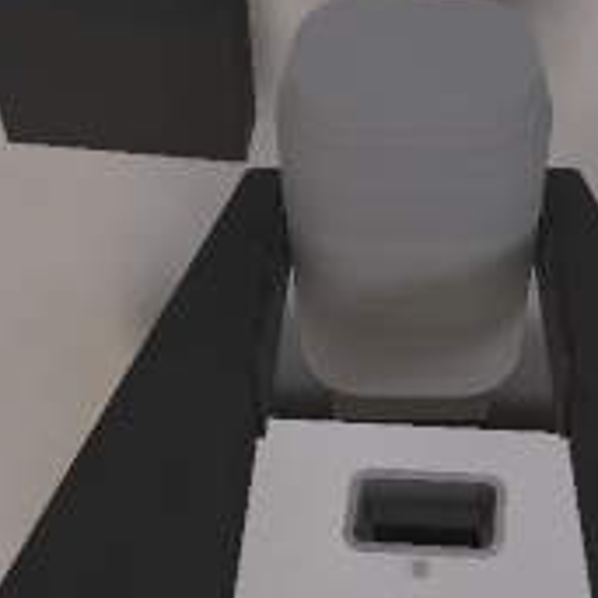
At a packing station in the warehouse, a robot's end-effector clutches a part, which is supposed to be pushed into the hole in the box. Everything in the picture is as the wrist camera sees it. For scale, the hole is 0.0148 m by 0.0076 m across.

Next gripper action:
Swing the part's tail end 3 deg left and 5 deg away from the camera, pivoting on its leading end. Roll it 5 deg clockwise, as seen from its tail end. Then guide it straight in.
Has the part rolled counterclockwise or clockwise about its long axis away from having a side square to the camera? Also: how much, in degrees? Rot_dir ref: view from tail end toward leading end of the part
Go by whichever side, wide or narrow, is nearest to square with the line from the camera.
counterclockwise, 1 deg
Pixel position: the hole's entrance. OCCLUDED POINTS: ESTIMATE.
[425, 512]
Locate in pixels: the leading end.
[410, 386]
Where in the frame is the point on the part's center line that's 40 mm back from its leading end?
[413, 122]
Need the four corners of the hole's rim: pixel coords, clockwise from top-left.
[360, 476], [497, 483], [493, 549], [352, 541]
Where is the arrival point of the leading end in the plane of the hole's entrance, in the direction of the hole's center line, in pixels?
[423, 512]
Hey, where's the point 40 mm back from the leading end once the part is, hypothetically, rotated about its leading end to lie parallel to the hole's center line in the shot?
[381, 88]
